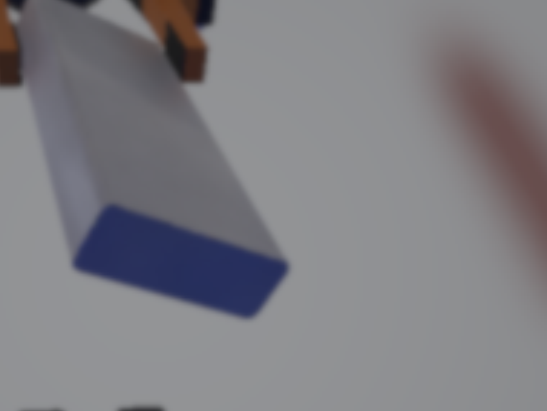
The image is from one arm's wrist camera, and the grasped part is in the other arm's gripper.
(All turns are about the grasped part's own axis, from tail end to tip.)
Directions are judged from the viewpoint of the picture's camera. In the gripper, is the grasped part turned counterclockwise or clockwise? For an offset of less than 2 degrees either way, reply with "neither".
clockwise
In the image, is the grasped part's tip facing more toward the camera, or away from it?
toward
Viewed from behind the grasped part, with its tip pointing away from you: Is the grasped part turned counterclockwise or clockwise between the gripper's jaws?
counterclockwise
